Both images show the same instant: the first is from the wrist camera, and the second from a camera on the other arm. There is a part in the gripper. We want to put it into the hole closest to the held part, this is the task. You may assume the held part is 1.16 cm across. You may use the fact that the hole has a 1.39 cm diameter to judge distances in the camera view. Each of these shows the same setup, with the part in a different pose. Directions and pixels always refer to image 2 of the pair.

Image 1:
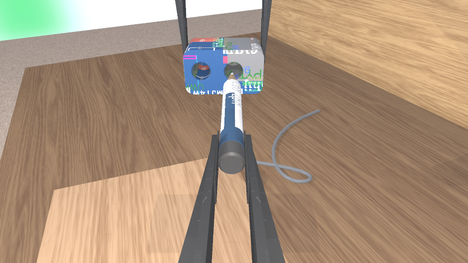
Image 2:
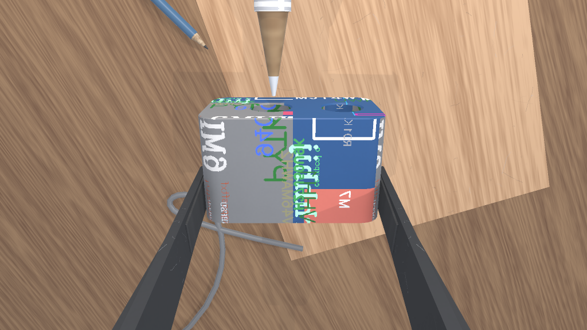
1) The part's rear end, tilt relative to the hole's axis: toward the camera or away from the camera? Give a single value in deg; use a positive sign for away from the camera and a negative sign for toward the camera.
0.2
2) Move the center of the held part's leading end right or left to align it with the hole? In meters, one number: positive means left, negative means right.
0.0011
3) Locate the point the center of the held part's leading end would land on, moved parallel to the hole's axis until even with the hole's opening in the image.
[274, 107]

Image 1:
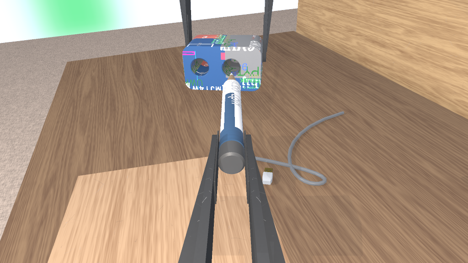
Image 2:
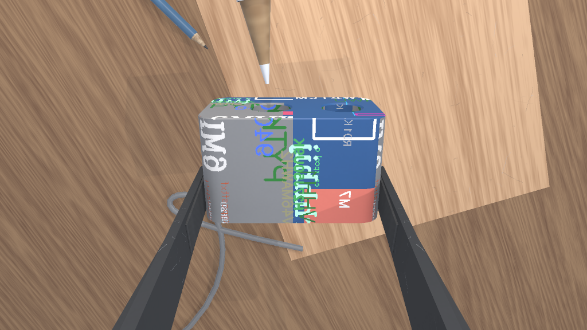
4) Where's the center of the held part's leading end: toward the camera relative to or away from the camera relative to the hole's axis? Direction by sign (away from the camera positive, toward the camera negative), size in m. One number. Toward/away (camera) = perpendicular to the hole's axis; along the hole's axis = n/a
0.0017
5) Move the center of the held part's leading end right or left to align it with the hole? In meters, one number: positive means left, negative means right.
-0.0010
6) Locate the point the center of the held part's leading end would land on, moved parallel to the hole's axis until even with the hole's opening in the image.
[267, 106]
